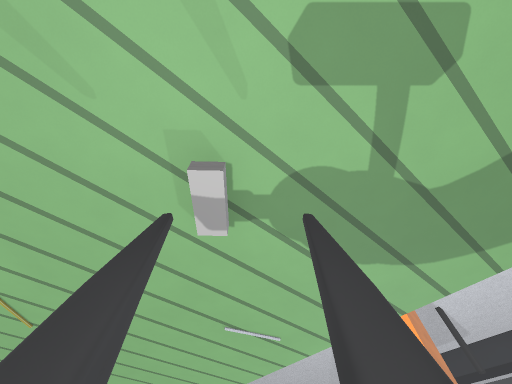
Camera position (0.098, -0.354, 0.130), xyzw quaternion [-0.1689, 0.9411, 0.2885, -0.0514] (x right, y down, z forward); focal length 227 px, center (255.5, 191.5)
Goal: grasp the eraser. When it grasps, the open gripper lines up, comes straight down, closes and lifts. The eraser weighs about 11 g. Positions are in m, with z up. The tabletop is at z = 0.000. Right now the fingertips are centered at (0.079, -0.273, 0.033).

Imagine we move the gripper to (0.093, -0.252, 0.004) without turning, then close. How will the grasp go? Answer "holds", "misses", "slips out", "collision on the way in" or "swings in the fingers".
holds

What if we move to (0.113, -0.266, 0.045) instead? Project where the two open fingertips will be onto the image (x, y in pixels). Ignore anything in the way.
(93, 224) and (238, 224)

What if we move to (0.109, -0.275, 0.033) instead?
(116, 198) and (254, 198)

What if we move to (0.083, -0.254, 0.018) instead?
(168, 220) and (280, 220)

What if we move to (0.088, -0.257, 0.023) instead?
(157, 221) and (274, 221)

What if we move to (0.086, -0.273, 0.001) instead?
(175, 183) and (284, 183)

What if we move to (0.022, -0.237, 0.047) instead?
(247, 294) and (361, 294)

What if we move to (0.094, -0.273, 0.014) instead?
(156, 190) and (275, 190)
